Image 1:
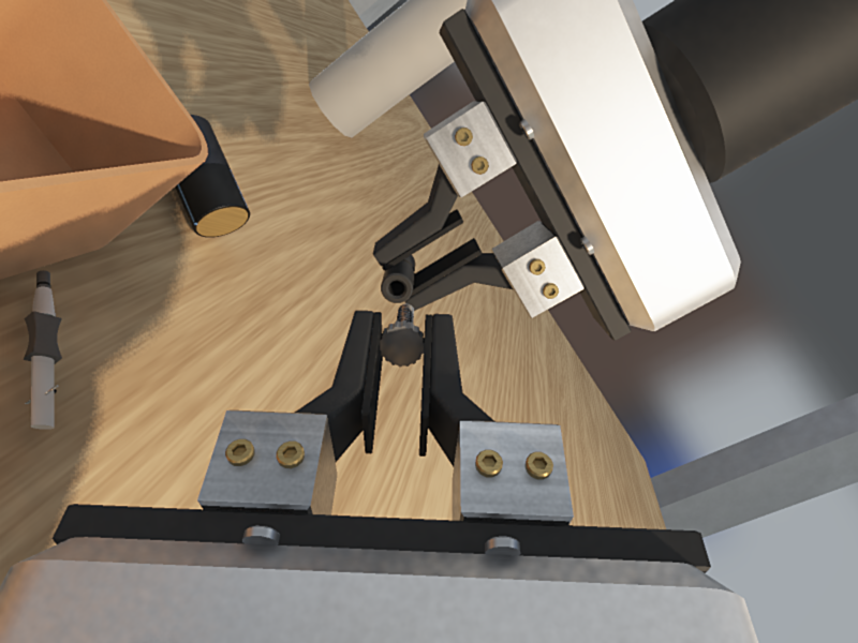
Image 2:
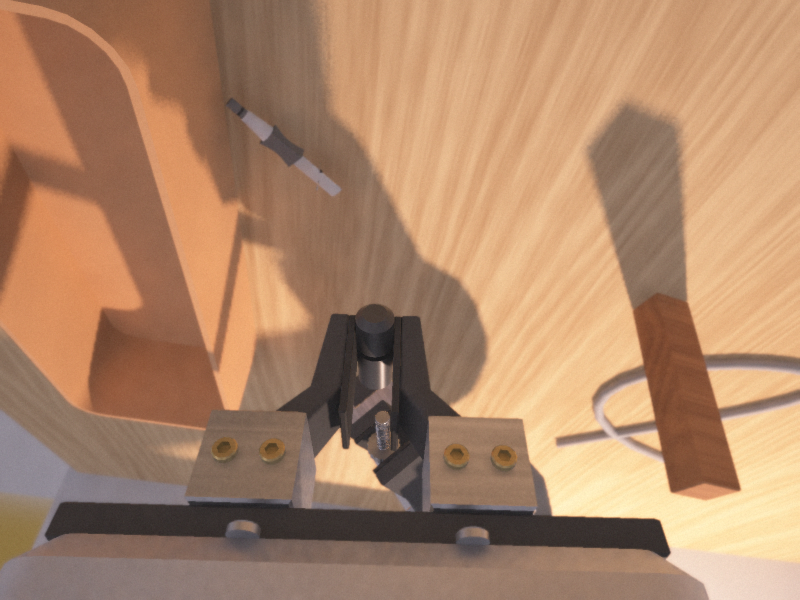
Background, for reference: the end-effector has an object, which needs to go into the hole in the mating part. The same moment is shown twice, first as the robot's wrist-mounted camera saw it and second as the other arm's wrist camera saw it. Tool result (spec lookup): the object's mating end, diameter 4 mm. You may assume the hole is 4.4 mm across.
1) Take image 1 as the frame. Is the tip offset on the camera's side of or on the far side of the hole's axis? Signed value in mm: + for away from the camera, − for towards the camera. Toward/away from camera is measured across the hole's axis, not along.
-1
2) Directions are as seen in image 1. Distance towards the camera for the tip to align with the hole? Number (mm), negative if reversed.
-1
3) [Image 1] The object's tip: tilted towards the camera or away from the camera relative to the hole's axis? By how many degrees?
towards, 1.3°
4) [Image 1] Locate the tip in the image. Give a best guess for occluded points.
(406, 310)
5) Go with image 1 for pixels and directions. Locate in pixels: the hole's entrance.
(396, 289)
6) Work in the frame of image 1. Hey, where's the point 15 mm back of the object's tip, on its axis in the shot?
(402, 338)
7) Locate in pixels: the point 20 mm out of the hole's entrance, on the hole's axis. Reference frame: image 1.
(390, 318)
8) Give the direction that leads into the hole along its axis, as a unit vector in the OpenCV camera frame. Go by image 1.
[0.01, -0.39, 0.92]
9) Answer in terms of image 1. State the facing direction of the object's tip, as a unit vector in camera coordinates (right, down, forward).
[0.01, -0.42, 0.91]
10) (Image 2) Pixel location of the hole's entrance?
(375, 375)
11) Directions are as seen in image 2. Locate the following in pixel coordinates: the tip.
(382, 417)
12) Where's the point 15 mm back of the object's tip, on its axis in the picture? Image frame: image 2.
(383, 442)
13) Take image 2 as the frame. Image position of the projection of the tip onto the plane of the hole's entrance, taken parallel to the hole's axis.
(382, 385)
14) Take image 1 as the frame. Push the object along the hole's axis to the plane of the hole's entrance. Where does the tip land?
(408, 288)
